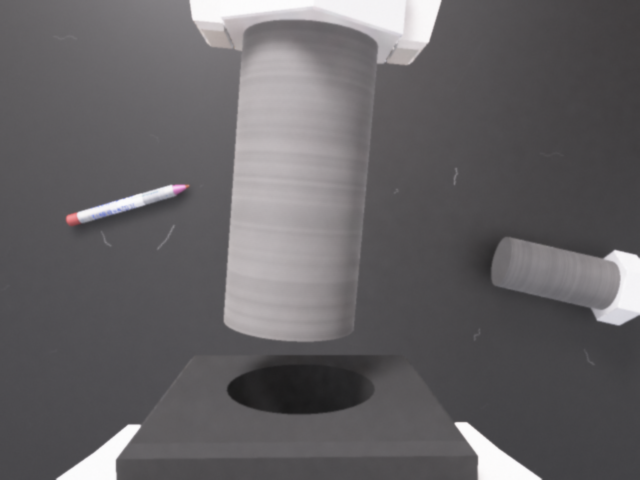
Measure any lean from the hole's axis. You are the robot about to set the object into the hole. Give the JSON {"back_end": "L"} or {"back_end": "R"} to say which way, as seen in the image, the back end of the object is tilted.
{"back_end": "R"}
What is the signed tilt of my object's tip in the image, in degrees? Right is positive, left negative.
-4°
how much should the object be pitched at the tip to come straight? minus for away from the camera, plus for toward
+2°
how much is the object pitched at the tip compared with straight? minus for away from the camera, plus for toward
-2°
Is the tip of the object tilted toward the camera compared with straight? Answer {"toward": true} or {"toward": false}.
{"toward": false}
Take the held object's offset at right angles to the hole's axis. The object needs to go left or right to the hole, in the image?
Right
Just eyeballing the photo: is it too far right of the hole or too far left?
It's too far left.
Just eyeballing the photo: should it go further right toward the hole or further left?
It should go further right.
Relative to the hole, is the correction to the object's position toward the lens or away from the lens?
Toward the lens
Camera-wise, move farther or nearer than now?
Nearer
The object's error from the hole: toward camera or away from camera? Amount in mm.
Away from camera, 4.6 mm.
